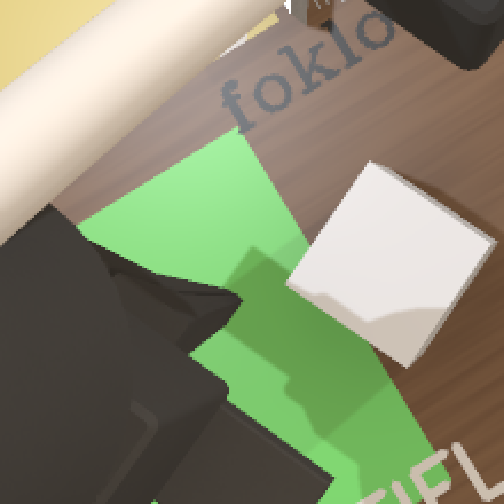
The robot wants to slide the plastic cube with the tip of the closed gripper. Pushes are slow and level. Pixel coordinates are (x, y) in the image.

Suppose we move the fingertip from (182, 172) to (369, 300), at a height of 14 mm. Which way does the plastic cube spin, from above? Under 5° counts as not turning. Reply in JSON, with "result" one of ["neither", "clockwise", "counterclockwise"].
{"result": "counterclockwise"}
